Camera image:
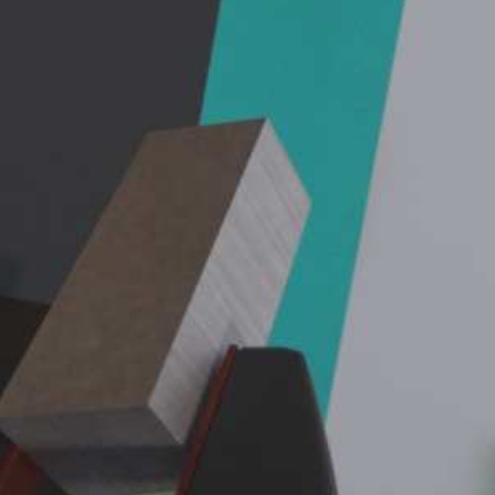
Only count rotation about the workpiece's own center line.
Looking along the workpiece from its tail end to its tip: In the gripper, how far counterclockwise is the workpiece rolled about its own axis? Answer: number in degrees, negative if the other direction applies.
9
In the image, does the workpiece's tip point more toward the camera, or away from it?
Away
